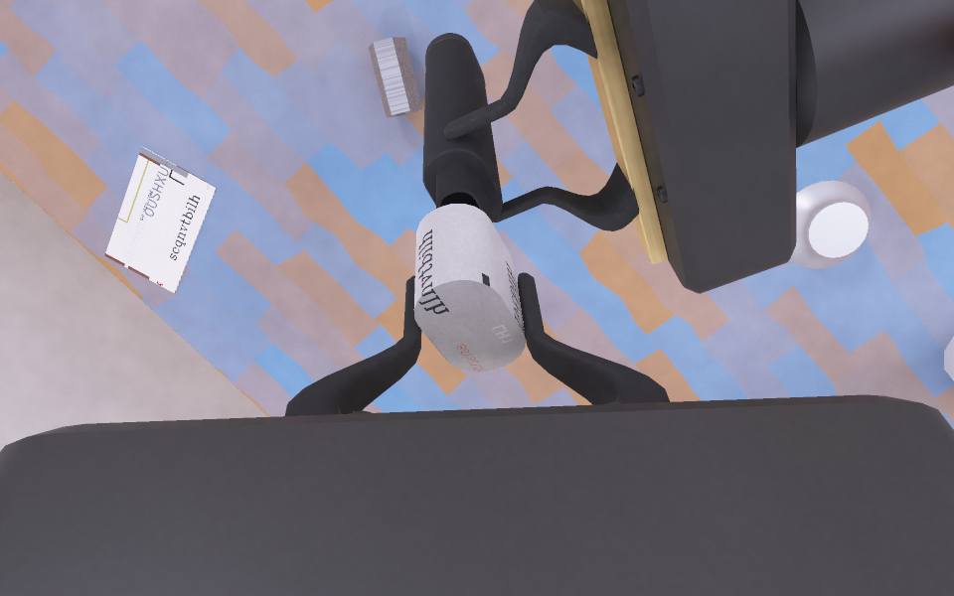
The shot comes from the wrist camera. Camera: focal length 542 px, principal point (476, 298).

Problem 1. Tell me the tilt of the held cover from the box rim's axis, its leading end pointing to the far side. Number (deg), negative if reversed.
1
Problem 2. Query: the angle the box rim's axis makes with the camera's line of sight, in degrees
37 degrees
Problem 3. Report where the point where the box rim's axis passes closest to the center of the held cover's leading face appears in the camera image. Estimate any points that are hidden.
(469, 280)
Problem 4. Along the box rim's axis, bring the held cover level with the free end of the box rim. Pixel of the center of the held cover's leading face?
(462, 191)
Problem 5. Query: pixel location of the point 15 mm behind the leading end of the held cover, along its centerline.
(469, 294)
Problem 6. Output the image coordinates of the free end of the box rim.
(465, 220)
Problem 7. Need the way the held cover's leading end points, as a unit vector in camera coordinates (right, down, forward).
[-0.06, -0.69, 0.72]
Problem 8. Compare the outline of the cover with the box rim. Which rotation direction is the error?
Counterclockwise
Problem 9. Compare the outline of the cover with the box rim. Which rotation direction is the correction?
Clockwise
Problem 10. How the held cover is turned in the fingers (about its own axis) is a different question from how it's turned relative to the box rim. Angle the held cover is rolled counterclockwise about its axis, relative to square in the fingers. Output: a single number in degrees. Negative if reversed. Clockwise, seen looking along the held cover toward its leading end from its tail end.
26
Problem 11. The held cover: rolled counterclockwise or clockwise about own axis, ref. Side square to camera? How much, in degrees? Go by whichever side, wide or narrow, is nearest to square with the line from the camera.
counterclockwise, 23 degrees
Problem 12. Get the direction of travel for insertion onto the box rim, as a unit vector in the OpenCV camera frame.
[-0.06, -0.71, 0.70]
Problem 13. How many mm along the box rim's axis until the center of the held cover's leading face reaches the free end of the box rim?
24.7 mm
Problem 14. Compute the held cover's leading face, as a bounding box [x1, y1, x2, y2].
[416, 202, 512, 292]
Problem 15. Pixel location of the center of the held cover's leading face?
(466, 251)
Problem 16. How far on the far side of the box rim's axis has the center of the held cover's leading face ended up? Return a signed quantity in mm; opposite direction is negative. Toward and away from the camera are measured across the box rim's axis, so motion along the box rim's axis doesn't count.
-9.5
